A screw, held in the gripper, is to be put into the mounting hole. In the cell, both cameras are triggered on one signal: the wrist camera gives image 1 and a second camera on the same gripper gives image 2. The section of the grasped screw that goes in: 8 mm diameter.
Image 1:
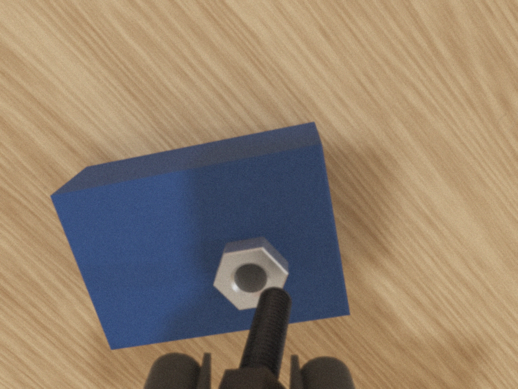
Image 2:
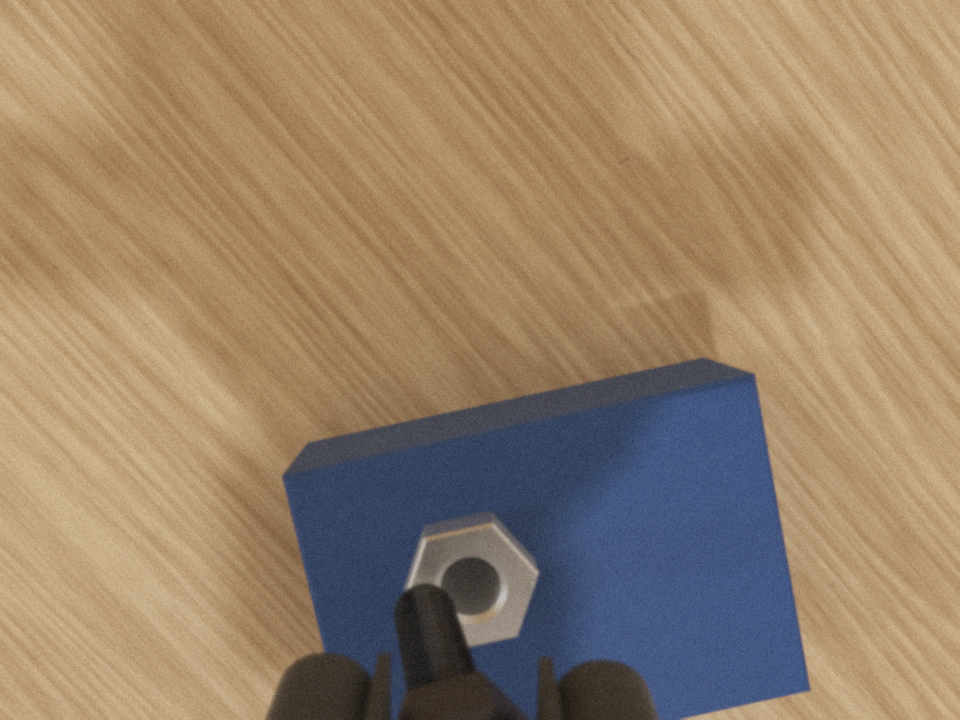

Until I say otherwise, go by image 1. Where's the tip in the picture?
[275, 300]
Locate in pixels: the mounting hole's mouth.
[250, 280]
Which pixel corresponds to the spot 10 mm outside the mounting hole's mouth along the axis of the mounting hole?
[248, 303]
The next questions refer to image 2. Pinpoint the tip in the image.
[423, 611]
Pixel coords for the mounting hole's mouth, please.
[471, 588]
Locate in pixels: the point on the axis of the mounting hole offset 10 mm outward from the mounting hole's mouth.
[473, 617]
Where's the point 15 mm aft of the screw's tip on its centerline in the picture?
[437, 665]
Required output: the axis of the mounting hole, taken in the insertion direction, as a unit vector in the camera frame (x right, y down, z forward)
[-0.04, -0.10, 0.99]
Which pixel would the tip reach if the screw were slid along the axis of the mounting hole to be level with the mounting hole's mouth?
[424, 588]
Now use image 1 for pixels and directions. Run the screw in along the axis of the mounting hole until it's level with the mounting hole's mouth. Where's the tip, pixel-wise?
[275, 281]
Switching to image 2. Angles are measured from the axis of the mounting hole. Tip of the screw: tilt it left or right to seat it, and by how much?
Right by 7°
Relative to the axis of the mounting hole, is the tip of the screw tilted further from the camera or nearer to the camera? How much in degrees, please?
1 degree nearer
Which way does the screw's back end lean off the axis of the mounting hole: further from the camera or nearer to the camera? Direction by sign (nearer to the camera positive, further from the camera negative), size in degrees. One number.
-1
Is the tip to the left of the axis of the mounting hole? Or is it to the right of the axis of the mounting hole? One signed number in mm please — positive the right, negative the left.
-6.4
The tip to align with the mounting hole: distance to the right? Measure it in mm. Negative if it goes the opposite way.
6.4
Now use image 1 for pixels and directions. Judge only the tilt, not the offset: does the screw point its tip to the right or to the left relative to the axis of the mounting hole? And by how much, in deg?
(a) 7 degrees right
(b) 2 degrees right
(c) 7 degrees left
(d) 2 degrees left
a
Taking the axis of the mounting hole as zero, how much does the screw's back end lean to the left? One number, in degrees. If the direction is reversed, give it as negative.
7
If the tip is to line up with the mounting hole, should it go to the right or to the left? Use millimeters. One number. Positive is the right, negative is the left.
-6.4
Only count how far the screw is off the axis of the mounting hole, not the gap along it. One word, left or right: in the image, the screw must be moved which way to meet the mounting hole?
left
